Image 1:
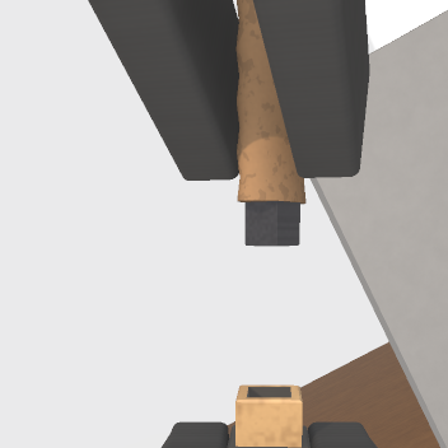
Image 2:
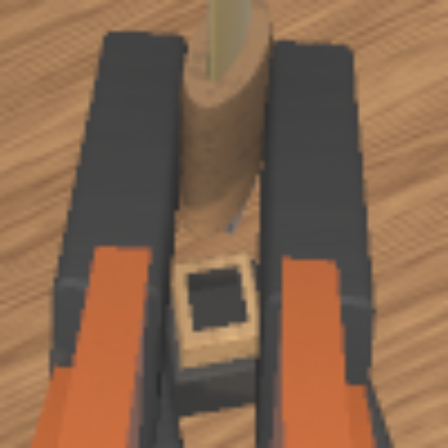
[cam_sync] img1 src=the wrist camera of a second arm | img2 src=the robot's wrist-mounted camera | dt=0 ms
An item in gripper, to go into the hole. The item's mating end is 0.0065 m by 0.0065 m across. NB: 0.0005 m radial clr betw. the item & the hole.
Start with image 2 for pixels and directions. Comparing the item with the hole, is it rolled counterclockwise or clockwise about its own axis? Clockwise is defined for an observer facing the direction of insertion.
Clockwise

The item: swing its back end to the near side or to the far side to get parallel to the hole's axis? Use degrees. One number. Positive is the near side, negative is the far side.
0.0

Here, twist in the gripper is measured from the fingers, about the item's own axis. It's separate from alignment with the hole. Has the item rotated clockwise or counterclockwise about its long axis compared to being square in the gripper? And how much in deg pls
Clockwise, 22.0 deg

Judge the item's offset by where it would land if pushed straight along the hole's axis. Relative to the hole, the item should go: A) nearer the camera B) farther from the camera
A

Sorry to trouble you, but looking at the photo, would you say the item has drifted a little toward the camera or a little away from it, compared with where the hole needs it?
away
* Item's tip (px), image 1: (272, 245)
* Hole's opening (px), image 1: (269, 392)
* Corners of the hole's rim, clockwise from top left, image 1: (248, 386), (290, 387), (291, 397), (246, 397)
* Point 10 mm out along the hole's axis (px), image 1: (269, 333)
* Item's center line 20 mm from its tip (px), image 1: (273, 115)
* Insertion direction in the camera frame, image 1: [0.00, 0.97, 0.23]
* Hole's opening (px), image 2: (216, 297)
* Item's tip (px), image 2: (219, 200)
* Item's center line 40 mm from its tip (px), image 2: (228, 42)
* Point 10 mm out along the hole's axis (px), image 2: (218, 269)
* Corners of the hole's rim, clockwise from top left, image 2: (184, 274), (239, 264), (249, 322), (193, 332)
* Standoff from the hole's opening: 24.1 mm
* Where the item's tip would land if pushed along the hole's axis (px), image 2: (215, 274)
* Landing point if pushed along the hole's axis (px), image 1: (271, 387)
